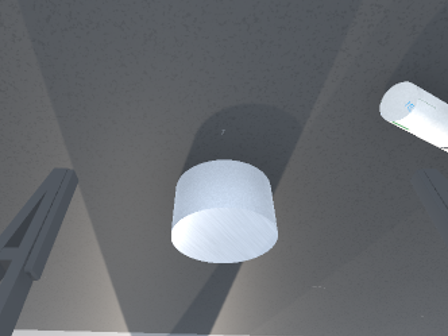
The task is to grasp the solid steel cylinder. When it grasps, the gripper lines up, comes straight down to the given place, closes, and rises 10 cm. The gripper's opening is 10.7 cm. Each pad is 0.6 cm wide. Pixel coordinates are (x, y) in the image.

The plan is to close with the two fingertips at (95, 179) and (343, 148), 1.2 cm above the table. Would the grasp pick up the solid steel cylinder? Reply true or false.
false
